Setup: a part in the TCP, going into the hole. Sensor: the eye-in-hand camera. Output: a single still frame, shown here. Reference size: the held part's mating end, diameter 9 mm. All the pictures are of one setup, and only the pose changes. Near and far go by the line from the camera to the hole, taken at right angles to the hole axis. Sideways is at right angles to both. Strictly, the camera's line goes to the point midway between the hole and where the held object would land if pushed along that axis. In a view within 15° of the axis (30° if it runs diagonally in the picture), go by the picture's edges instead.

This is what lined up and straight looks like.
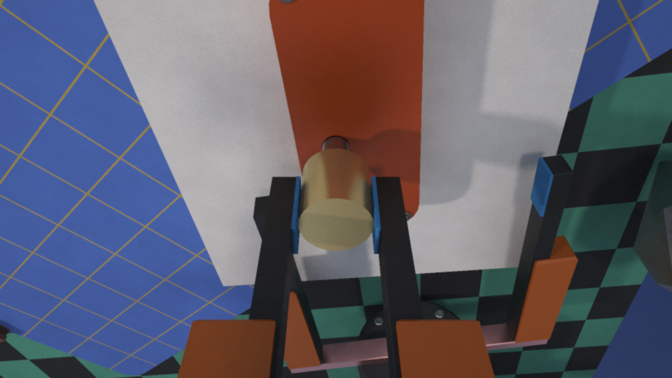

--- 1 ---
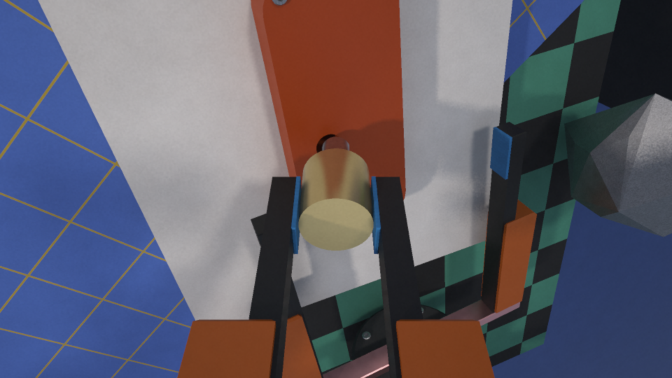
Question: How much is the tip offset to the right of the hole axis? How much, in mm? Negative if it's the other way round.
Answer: +2
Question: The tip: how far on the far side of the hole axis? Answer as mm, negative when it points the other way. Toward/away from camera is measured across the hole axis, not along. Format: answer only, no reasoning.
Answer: -1
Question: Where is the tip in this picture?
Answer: (336, 147)
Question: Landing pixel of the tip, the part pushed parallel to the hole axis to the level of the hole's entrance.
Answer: (331, 141)
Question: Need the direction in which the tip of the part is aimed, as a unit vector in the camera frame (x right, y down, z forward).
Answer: [0.00, -0.66, 0.75]
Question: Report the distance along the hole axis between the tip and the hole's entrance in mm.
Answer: 4 mm

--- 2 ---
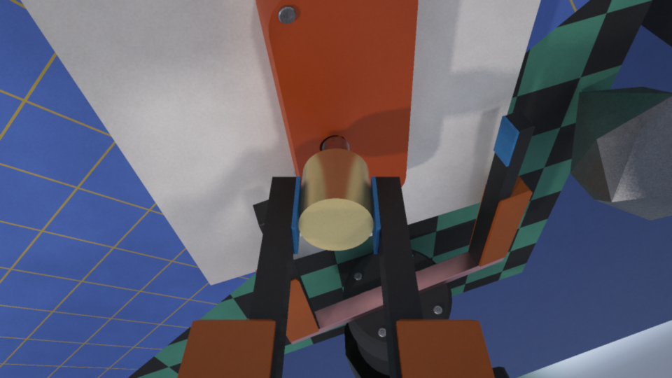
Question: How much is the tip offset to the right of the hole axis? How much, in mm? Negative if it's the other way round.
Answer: +1
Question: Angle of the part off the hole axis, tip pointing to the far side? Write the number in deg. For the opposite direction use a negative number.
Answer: +14
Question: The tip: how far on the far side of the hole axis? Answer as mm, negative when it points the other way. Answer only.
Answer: -2
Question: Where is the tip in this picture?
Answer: (336, 147)
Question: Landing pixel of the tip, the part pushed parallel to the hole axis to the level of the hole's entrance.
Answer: (333, 141)
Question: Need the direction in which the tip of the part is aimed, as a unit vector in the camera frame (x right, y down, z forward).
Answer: [0.00, -0.66, 0.75]
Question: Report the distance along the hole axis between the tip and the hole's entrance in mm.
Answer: 3 mm

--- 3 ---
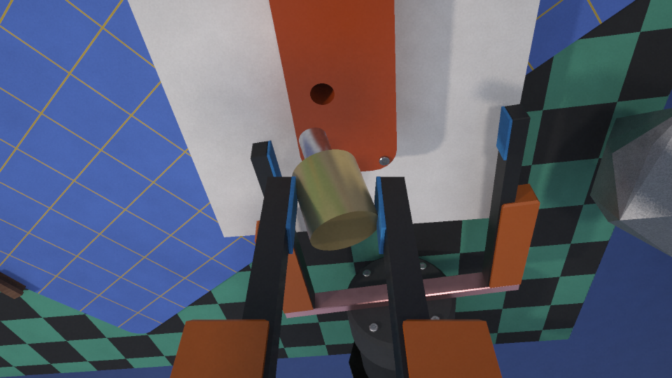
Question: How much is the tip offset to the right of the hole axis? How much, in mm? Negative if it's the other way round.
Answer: -3
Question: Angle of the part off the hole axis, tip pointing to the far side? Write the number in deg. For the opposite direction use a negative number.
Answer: -13
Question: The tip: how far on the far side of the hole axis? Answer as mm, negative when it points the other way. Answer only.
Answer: -3
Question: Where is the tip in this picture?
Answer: (312, 136)
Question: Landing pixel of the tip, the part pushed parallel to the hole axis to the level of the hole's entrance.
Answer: (315, 86)
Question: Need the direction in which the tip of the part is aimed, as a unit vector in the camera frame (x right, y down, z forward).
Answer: [-0.29, -0.80, 0.53]
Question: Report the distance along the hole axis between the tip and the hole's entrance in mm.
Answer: 33 mm

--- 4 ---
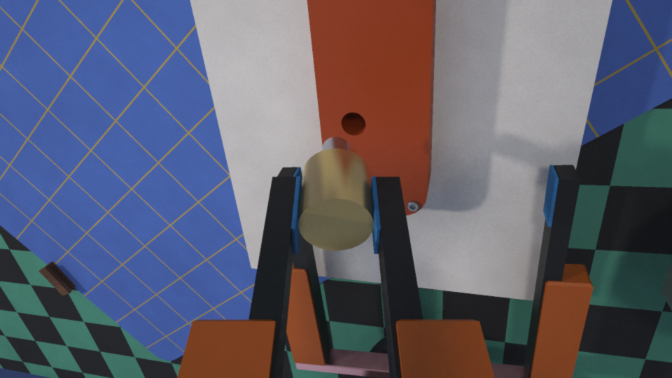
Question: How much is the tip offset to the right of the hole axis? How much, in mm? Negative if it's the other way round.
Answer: -1
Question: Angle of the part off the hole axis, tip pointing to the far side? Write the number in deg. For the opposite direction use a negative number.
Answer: -3
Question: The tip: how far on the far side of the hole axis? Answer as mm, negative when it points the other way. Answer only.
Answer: -1
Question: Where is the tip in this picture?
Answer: (336, 147)
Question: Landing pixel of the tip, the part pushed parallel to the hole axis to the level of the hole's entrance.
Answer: (351, 120)
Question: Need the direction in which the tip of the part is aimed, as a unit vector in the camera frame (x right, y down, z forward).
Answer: [0.00, -0.66, 0.75]
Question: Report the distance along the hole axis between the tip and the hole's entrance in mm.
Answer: 23 mm
